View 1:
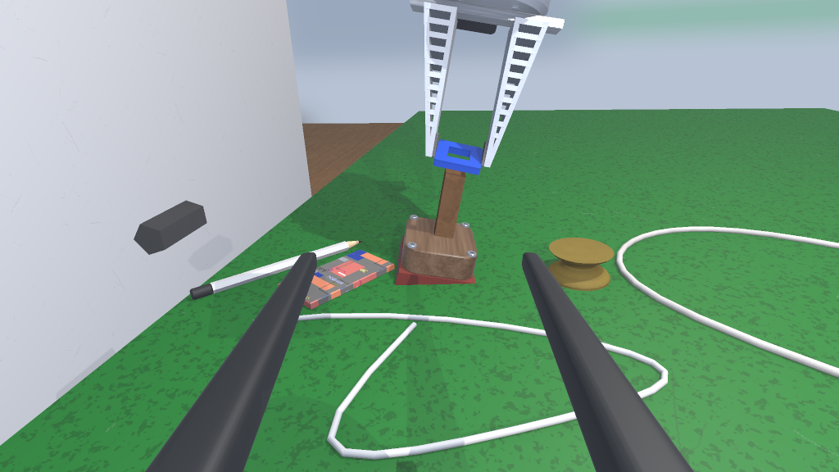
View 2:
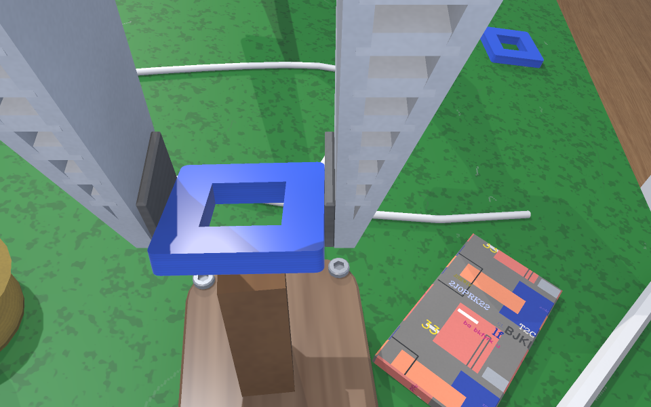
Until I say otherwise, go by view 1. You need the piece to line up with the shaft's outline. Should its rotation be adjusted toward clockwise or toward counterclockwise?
It should be adjusted toward counterclockwise.
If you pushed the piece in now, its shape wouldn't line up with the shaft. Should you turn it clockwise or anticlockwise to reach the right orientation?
Turn it anticlockwise.
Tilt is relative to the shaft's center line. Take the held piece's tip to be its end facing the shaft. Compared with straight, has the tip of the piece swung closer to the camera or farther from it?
farther
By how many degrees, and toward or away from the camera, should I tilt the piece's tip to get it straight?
14 degrees, toward the camera.
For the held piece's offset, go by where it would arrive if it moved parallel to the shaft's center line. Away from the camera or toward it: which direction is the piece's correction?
Away from the camera.
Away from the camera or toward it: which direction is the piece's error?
Toward the camera.
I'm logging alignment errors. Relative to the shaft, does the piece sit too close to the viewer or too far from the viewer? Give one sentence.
It sits too close to the viewer.
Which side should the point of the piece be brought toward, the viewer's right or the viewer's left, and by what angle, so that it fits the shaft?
The viewer's right, 2°
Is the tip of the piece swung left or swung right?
It's swung left.
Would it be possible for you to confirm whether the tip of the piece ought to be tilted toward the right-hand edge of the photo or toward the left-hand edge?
It ought to be tilted toward the right-hand edge.
